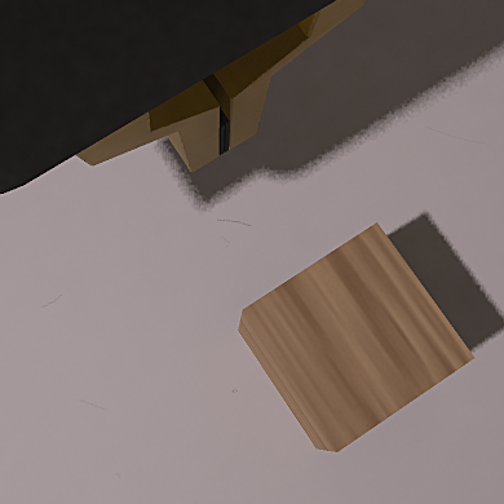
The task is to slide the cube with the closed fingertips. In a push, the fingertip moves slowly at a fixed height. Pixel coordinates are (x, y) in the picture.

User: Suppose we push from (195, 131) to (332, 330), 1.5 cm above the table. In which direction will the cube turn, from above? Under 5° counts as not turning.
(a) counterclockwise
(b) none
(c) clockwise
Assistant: b
